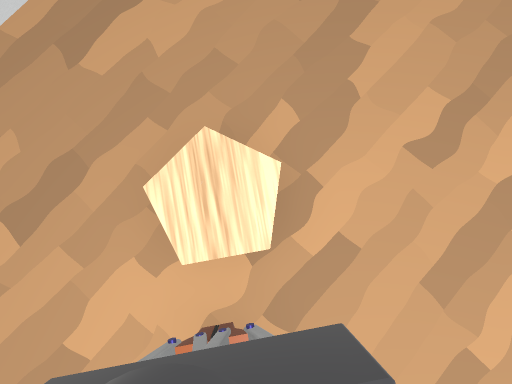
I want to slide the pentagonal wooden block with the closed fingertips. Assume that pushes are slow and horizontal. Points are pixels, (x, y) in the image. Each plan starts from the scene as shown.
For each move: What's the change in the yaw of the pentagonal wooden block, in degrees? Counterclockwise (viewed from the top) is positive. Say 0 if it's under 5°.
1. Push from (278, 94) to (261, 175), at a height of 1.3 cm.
-16
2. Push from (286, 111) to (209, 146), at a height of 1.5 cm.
29
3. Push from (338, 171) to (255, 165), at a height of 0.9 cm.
24
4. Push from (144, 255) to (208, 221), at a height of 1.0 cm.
18
